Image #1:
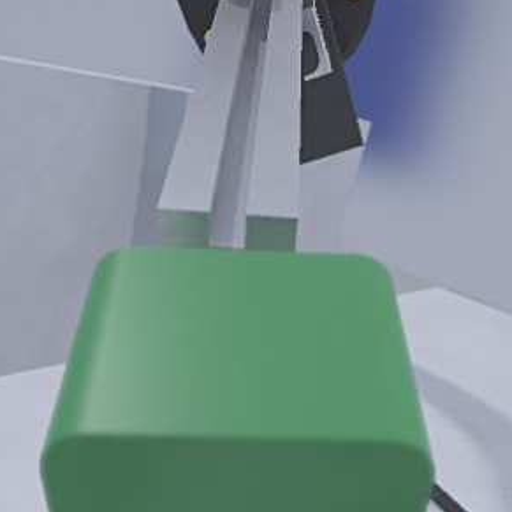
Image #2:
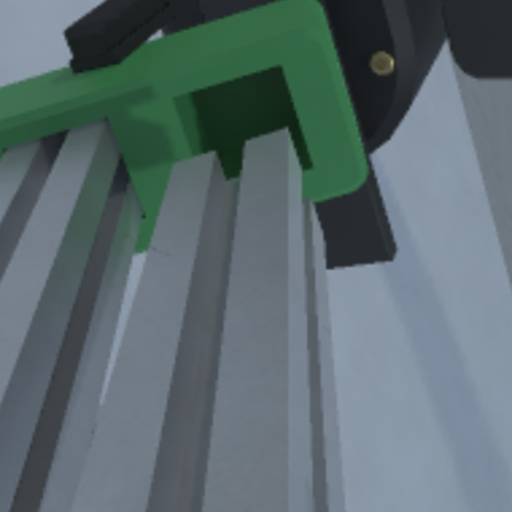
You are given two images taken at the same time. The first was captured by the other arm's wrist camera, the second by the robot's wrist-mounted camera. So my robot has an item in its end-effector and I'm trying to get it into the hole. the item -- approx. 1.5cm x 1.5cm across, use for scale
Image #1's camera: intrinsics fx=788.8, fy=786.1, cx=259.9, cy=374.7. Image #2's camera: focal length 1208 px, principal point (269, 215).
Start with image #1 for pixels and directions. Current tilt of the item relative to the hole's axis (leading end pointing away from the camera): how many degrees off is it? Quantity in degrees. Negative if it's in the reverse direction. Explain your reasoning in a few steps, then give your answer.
Leading end at (225, 272)
50 mm back along its center line: (250, 102)
If it were straight, that would be at (235, 98)
The difference has a component of 3.3 px away from the camera
At about 6.11 px/mm, that's 3.3 / 6.11 = 0.5 mm
Its tail end leans asin(0.5 / 50) = 1° that way, so its leading end points toward the camera
Final answer: -1
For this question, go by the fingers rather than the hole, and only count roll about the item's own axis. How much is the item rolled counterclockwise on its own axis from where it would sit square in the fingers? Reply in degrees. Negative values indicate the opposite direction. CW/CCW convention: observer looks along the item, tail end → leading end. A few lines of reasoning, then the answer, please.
Across its leading end, its midline runs from (159, 267) to (292, 277)
Square in the fingers, that would run from (164, 288) to (289, 255)
So it's rolled about 22° counterclockwise
Final answer: 22
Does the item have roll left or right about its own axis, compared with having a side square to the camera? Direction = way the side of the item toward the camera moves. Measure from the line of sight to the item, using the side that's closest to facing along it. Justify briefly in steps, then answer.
Across its leading end, its midline runs from (159, 267) to (292, 277)
Square to the camera, that would run from (159, 262) to (291, 282)
So it's rolled about 6° left
Final answer: left
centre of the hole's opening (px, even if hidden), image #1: (250, 381)
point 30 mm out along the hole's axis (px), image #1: (252, 220)
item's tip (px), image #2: (249, 199)
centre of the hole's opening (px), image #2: (243, 133)
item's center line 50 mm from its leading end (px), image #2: (232, 385)
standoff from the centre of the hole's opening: 18.4 mm
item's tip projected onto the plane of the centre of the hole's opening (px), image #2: (249, 152)
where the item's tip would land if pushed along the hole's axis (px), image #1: (219, 380)
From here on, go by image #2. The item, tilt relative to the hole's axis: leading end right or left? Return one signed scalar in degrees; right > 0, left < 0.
1
